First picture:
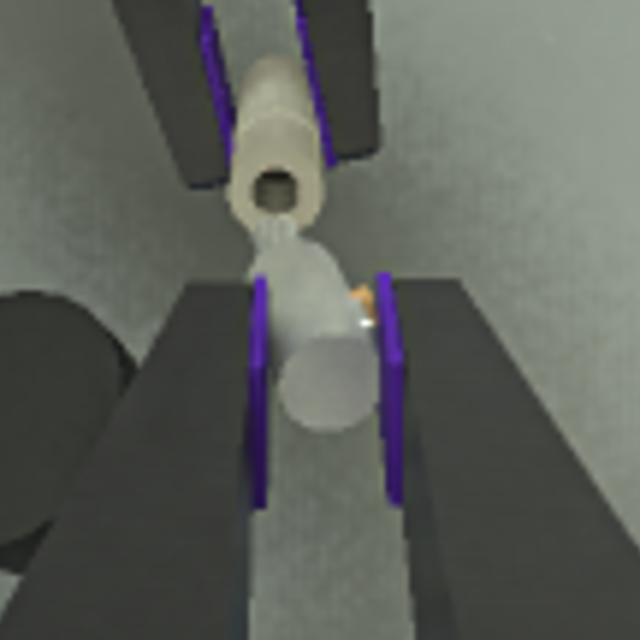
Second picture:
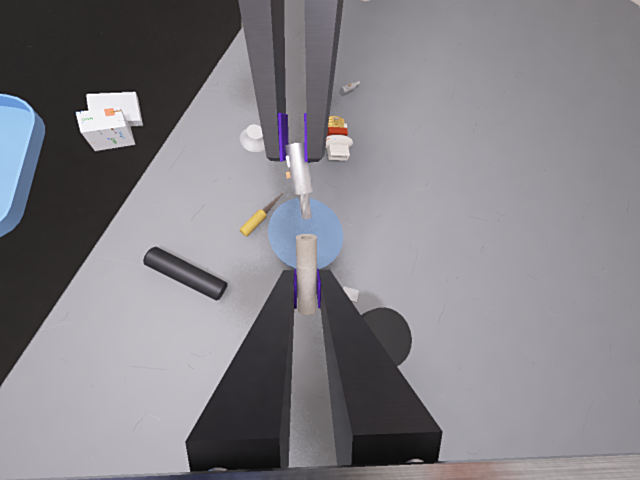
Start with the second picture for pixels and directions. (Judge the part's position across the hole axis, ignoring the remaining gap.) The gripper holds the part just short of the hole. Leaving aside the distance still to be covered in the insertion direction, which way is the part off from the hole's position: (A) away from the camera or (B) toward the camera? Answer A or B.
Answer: A
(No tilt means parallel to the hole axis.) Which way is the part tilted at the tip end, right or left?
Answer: Right
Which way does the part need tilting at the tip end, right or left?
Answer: Left
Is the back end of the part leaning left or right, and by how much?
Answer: Left, 8.3°
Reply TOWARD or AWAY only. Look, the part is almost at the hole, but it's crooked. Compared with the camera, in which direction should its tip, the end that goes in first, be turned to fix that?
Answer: AWAY
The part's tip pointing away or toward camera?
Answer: toward
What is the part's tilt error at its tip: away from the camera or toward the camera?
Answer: The tip is off by 3.7° toward the camera.
